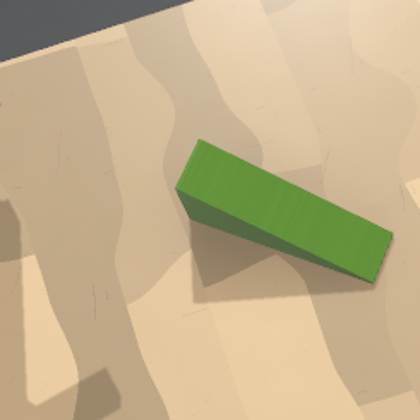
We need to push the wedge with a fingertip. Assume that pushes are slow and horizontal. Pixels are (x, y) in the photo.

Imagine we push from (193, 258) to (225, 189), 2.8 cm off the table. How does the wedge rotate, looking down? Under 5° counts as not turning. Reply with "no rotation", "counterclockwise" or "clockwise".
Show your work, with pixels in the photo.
In the photo, it goes mostly up.
The center of mass is at (261, 207). Projected to the push's height, it's at (258, 197).
The push's line passes left of the center of mass.
Pushing up, left of the center of mass, turns it clockwise.
Answer: clockwise
